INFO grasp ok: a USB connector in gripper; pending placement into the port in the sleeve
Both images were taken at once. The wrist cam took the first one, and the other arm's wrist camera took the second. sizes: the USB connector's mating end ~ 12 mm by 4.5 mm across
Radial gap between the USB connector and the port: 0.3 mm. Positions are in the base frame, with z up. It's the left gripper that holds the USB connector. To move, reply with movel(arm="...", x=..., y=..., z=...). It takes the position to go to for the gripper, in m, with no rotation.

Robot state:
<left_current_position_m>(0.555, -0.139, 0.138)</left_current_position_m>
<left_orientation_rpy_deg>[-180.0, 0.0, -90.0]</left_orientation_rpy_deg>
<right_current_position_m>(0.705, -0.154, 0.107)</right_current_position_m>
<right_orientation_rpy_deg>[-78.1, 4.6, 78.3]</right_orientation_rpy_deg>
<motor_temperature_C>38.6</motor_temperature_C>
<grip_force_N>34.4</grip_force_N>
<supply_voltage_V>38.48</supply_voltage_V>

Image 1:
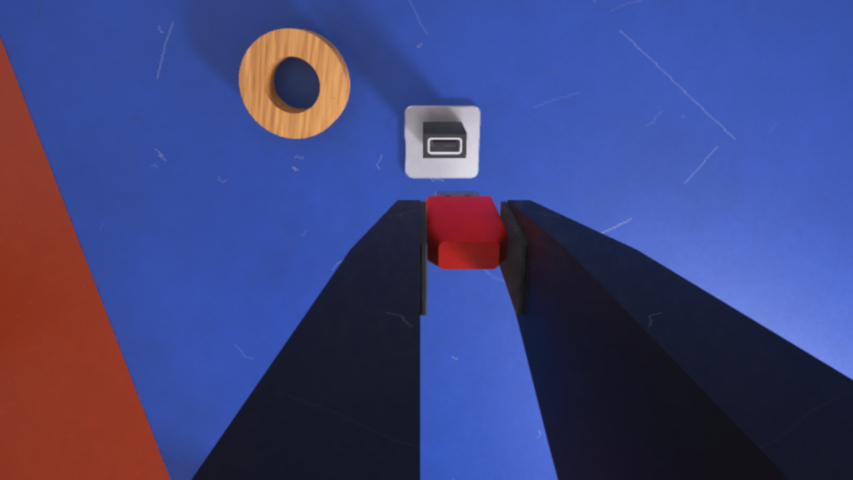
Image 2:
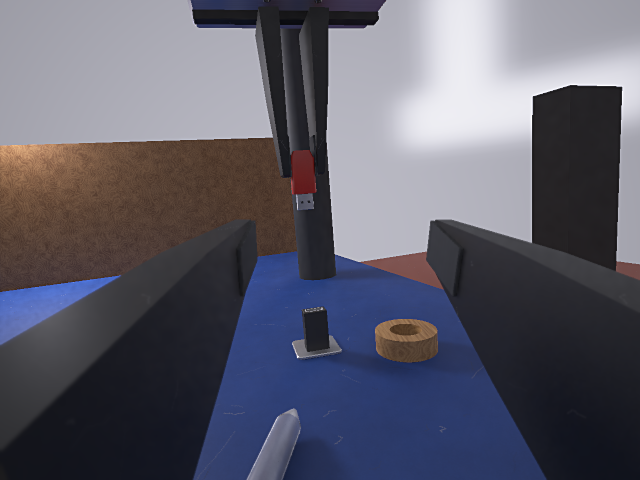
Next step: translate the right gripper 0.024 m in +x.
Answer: movel(arm="right", x=0.729, y=-0.154, z=0.107)
